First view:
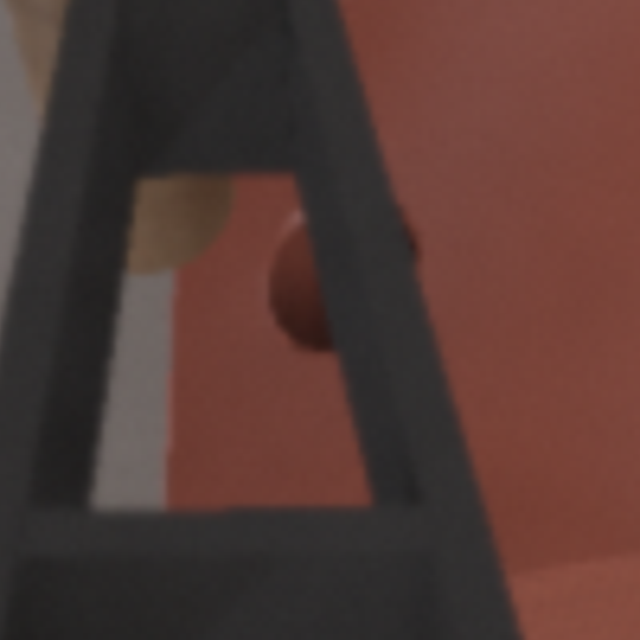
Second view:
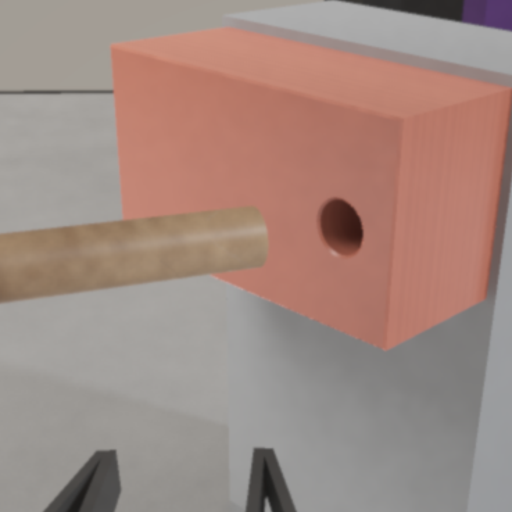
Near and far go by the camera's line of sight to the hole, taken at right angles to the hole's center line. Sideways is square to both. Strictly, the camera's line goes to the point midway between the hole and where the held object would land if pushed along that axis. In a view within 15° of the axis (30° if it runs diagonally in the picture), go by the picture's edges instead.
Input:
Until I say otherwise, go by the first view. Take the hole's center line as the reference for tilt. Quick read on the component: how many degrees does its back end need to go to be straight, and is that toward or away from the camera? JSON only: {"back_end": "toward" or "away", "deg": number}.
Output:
{"back_end": "away", "deg": 15.1}
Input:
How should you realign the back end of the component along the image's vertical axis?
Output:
Tilt it down
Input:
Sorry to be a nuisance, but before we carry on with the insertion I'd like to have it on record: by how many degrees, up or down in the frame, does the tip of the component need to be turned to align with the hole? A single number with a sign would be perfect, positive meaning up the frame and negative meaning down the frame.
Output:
+14.3°
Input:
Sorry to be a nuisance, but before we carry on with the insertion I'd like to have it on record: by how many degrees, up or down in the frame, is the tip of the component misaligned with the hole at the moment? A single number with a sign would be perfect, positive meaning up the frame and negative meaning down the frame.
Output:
-14.3°
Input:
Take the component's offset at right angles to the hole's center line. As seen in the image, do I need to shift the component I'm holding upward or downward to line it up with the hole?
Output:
upward
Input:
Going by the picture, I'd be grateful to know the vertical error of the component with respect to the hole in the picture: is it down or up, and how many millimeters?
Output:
Down, 3.8 mm
